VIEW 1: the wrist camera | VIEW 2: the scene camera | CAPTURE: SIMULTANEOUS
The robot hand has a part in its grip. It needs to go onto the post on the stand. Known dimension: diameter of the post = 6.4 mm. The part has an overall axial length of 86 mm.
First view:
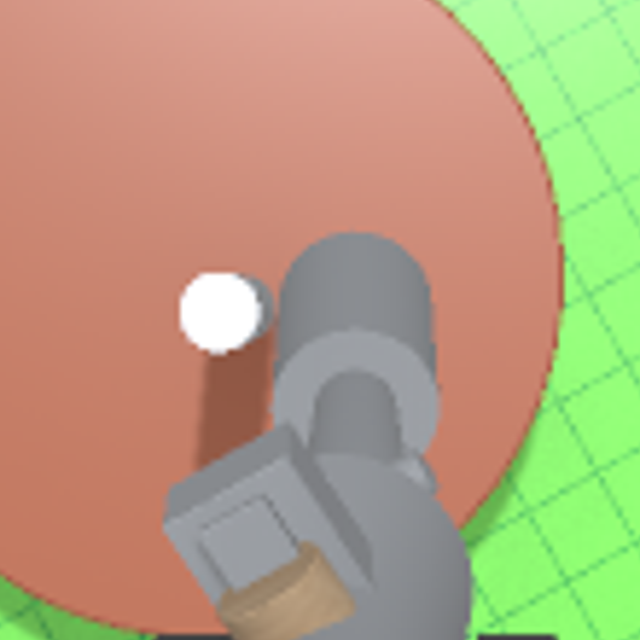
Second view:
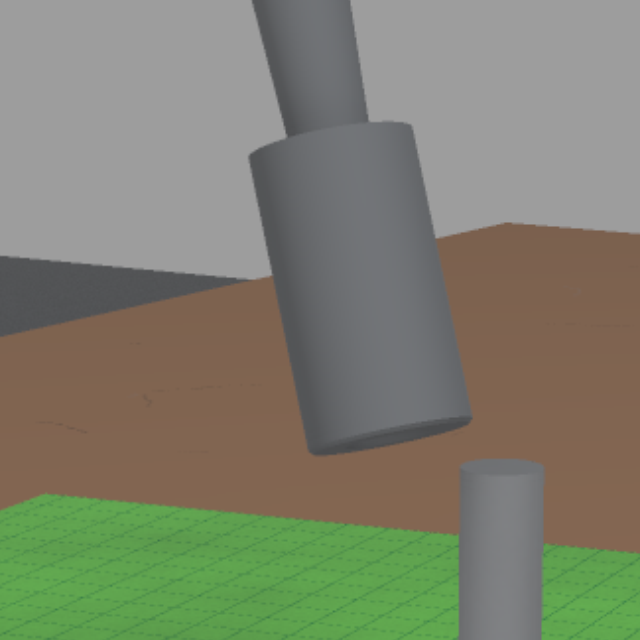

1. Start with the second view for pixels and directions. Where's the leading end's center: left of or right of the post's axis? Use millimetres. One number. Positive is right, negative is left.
-8.2

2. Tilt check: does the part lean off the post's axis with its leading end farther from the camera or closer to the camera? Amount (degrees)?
16° closer

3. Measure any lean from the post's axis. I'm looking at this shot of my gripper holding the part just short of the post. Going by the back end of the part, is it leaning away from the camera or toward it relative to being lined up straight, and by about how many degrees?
Away from the camera, 16°

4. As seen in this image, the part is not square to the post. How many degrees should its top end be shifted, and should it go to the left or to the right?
12 degrees, to the right

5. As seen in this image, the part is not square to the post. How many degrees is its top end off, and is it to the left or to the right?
12 degrees, to the left

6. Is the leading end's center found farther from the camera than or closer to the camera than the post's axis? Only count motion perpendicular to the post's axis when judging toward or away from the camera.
Closer
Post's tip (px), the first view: x=219, y=311
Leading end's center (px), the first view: x=355, y=302
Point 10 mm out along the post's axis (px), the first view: x=213, y=312
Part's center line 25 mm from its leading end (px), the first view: x=355, y=423
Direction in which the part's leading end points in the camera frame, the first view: [0.00, -0.24, 0.97]
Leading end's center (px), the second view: x=391, y=438
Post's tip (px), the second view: x=502, y=466
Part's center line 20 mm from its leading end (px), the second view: x=336, y=172
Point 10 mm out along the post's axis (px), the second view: x=503, y=336
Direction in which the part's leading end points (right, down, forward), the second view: [0.21, 0.98, -0.06]
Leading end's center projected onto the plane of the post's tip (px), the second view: x=391, y=486
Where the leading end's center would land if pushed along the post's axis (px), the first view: x=355, y=302

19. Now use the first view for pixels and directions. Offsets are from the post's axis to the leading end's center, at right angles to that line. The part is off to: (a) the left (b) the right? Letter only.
b

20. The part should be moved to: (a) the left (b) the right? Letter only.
a

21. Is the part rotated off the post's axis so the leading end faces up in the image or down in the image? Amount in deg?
20° up

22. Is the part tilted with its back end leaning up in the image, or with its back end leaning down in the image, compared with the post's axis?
Down
